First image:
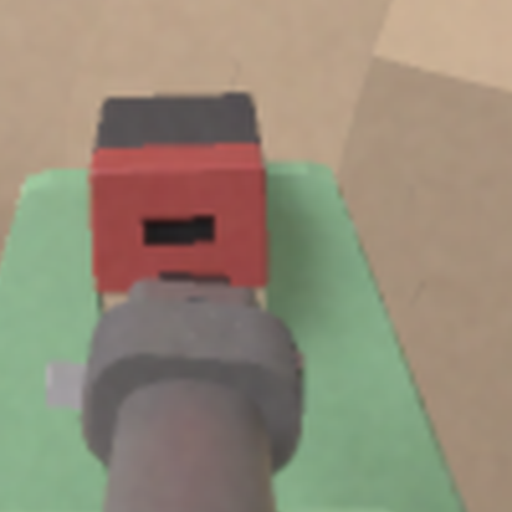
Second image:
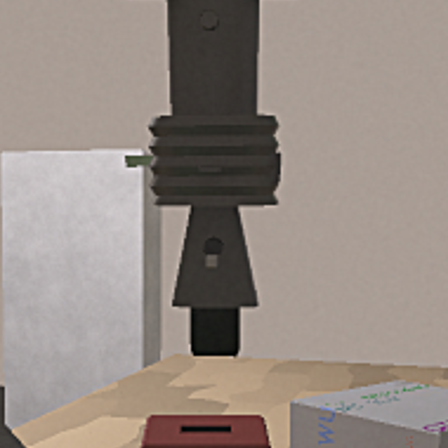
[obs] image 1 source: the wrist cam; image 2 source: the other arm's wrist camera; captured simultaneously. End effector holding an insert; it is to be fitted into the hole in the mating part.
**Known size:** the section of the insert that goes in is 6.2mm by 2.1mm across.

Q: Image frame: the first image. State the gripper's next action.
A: Roll the insert 7 degrees anticlockwise, as seen from its back end. Move the insert 1.3 mm to the left and 1.4 mm toward the viewer. Then slide it straight in.
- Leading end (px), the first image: (194, 283)
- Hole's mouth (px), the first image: (179, 230)
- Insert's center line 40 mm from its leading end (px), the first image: (190, 486)
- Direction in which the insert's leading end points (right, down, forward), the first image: [0.03, -0.28, 0.96]
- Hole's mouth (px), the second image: (205, 429)
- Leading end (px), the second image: (215, 354)
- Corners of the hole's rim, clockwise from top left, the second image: (180, 425), (231, 425), (231, 432), (179, 432)
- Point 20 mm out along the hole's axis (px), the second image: (206, 277)
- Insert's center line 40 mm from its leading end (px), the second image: (213, 23)
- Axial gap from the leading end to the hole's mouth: 10.5 mm
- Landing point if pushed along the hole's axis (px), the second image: (215, 433)
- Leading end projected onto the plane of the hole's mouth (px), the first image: (193, 245)
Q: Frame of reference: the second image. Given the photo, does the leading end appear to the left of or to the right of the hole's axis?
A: Right
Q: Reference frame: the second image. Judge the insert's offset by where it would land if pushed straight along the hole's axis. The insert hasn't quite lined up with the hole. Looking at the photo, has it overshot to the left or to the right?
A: It has overshot to the right.
